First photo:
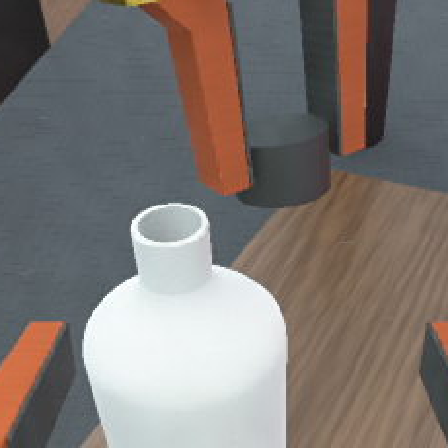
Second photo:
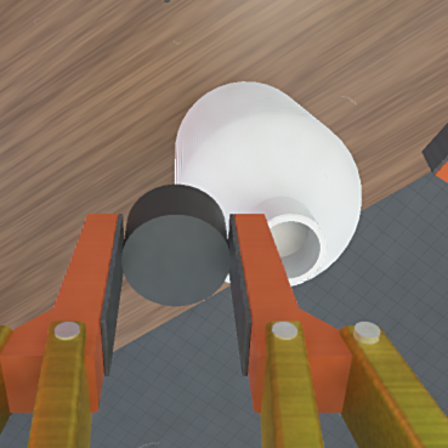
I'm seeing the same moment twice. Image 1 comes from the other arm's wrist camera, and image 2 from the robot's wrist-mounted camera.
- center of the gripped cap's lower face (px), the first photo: (283, 188)
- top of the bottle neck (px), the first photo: (169, 223)
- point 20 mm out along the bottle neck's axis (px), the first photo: (160, 158)
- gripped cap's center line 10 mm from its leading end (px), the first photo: (279, 154)
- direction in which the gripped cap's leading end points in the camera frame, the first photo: [0.12, 0.82, 0.56]
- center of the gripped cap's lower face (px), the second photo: (176, 228)
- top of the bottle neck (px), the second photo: (289, 250)
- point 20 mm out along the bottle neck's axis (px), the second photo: (303, 280)
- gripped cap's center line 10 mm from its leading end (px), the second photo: (176, 247)
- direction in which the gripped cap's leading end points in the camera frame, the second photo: [0.00, -0.49, 0.87]
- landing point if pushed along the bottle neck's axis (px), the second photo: (176, 223)
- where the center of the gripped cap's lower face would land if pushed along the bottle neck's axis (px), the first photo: (283, 201)
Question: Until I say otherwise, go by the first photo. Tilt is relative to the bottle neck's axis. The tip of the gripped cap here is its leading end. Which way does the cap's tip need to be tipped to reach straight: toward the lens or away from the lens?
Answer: Away from the lens, by 9°.
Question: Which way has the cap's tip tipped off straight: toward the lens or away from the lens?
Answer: Toward the lens, by 9°.
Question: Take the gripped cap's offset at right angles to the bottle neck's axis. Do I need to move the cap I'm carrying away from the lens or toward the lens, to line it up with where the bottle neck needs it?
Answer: I need to move it toward the lens.
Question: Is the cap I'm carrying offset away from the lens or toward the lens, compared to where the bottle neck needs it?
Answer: It's offset away from the lens.
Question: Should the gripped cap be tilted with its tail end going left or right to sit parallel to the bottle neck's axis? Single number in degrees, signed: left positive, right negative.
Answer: -5
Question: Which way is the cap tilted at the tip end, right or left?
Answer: Right
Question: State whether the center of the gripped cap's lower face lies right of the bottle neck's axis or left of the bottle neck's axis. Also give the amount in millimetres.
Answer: right, 32.5 mm
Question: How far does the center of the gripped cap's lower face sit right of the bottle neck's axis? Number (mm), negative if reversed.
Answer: 32.5
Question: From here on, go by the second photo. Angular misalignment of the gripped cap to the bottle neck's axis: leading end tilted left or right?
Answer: right
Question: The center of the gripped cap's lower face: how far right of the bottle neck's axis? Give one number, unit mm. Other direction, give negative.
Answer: -29.2
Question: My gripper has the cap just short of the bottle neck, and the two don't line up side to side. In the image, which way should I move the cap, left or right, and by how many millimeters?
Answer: Right, 29.2 mm
